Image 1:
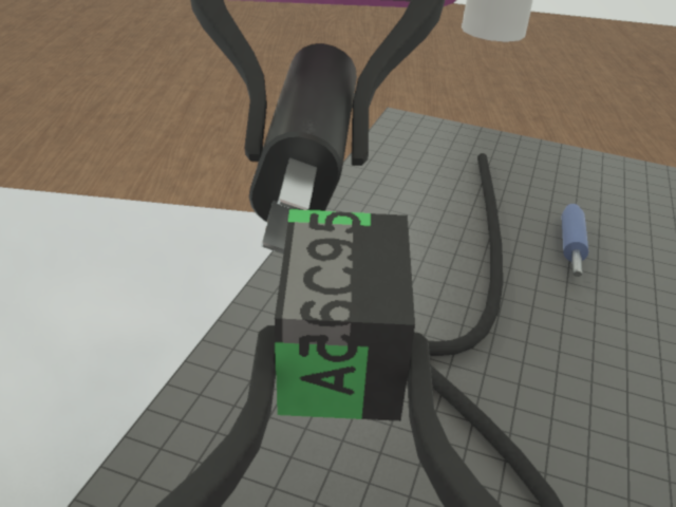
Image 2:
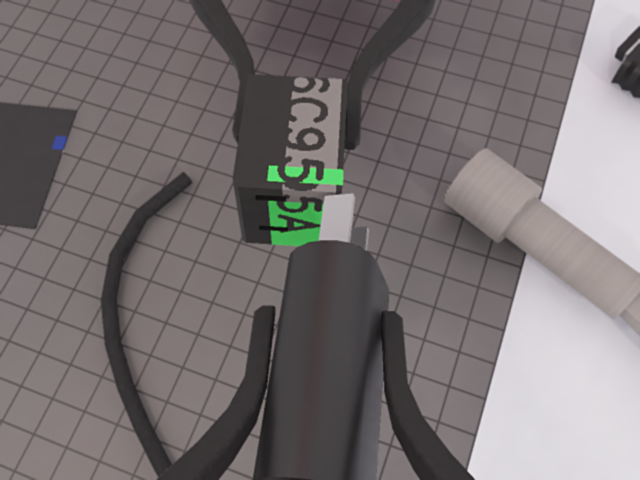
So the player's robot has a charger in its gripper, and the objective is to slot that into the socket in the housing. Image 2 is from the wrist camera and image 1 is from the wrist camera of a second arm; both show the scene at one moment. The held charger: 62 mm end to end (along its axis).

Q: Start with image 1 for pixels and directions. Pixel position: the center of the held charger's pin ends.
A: (283, 229)

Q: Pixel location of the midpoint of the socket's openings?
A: (363, 252)

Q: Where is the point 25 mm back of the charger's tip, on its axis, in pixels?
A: (299, 163)

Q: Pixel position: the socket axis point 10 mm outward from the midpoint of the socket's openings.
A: (363, 223)

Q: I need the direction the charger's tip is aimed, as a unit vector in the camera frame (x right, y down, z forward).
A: [-0.09, 0.65, -0.75]

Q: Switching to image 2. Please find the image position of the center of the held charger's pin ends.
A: (347, 212)

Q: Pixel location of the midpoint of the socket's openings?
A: (272, 213)

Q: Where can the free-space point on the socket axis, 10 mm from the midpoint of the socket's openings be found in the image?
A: (268, 251)

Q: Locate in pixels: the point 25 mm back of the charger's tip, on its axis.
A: (336, 312)

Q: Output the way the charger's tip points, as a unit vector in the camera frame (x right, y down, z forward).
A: [0.12, -0.84, 0.53]

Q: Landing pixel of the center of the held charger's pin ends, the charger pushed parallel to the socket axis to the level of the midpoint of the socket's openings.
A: (347, 207)

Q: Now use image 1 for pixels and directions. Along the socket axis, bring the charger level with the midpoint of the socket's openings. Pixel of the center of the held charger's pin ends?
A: (282, 232)

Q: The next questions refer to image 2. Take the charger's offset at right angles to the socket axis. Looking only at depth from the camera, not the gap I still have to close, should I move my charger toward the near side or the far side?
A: Toward the far side.

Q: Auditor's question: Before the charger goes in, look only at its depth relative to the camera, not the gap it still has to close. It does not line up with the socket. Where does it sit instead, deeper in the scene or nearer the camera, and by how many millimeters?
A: Nearer the camera, 4.9 mm

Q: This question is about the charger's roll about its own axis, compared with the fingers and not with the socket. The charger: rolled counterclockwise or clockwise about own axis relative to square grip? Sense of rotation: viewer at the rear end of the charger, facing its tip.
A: Counterclockwise

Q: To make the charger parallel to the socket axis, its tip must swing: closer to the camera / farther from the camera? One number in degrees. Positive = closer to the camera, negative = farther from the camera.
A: 1

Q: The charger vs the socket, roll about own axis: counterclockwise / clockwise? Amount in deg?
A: 18° counterclockwise

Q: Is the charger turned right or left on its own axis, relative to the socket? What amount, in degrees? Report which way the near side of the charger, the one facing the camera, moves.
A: 18° left

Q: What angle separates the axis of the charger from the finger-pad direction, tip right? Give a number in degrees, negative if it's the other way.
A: 4

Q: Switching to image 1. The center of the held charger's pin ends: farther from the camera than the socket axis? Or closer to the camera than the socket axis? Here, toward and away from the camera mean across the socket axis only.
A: Closer

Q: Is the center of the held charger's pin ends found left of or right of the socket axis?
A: Left
